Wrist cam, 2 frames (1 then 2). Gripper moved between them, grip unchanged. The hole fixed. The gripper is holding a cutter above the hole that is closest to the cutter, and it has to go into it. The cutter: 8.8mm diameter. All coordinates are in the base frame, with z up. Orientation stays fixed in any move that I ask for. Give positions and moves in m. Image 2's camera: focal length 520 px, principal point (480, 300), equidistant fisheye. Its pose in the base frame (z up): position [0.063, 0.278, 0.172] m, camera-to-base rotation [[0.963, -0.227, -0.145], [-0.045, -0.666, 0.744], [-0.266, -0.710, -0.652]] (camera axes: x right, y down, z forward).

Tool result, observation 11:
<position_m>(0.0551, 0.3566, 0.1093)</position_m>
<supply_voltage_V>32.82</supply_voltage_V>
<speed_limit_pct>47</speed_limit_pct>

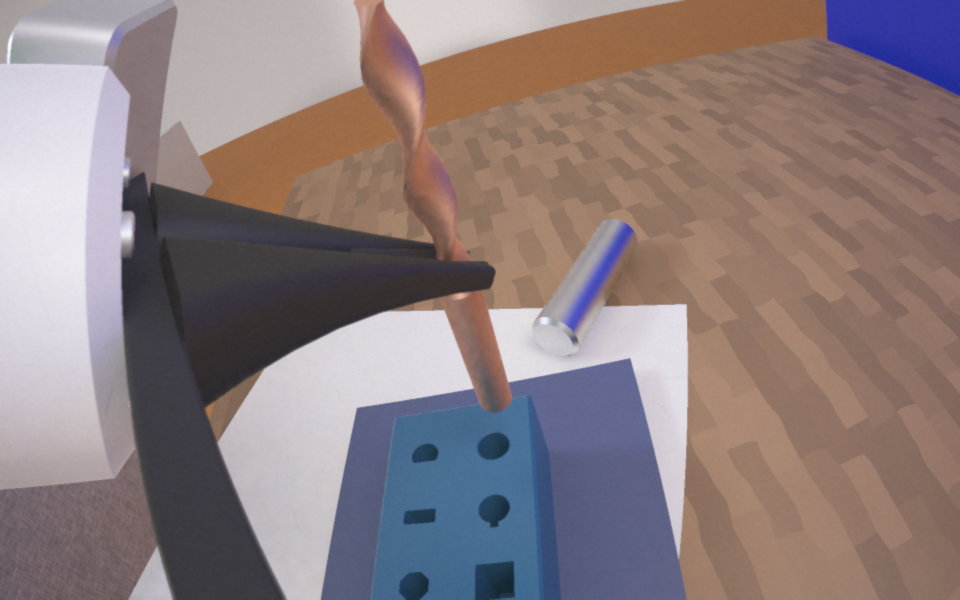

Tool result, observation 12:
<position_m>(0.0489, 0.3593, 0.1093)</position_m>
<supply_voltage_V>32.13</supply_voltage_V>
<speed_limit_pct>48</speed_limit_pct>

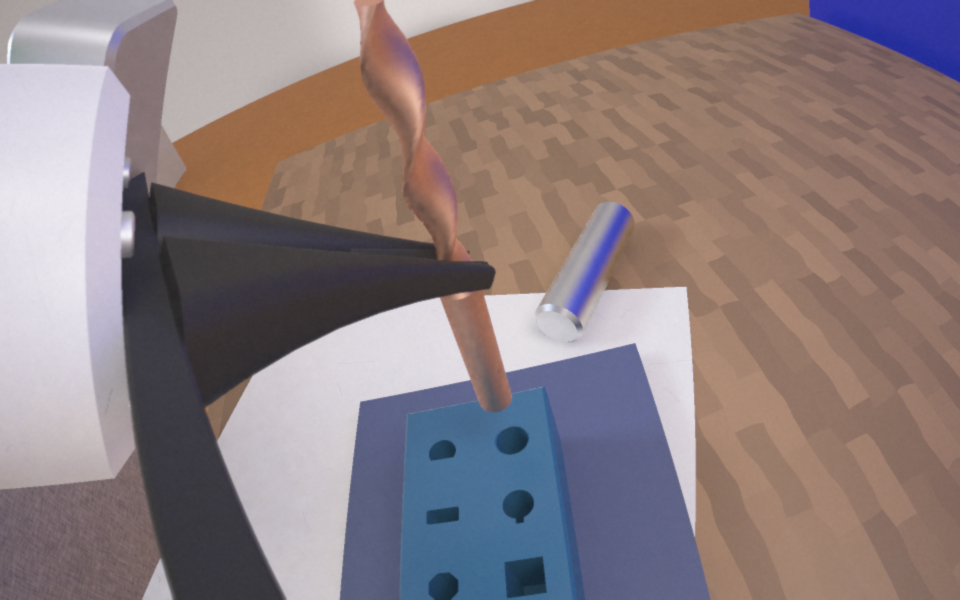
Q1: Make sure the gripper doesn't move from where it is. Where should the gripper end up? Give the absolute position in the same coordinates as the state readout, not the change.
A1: (0.0489, 0.3593, 0.1093)

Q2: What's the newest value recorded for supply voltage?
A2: 32.13 V

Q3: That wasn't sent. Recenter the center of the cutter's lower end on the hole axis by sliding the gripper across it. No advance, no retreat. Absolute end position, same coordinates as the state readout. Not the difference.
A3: (0.0487, 0.3592, 0.1093)
